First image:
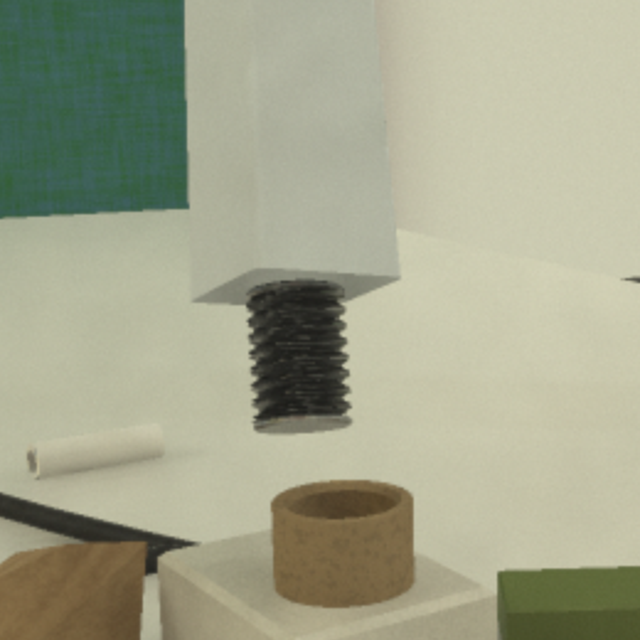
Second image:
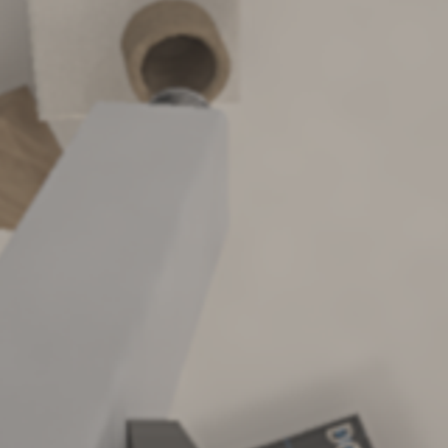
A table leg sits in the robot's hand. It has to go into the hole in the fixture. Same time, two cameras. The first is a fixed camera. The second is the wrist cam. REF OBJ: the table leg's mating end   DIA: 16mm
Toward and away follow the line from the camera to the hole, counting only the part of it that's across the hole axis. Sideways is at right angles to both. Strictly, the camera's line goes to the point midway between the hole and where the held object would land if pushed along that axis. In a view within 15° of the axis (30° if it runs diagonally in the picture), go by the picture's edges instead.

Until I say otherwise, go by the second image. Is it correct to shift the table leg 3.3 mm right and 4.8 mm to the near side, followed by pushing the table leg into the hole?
No. Tilt the table leg's back end 17° right and 14° to the far side, pivoting on its tip. Then make that move, and push it straight in.
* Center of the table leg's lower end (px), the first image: (303, 428)
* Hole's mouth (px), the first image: (342, 500)
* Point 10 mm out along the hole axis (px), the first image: (341, 439)
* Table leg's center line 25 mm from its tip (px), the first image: (294, 271)
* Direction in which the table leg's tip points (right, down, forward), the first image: [0.08, 0.98, -0.15]
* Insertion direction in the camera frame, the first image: [0.00, 0.98, 0.21]
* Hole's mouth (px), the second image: (179, 70)
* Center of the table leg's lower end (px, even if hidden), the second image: (180, 122)
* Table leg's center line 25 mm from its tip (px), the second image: (156, 174)
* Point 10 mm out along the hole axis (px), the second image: (187, 92)
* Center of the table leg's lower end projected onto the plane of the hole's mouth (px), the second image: (171, 93)
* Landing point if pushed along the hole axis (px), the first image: (305, 503)
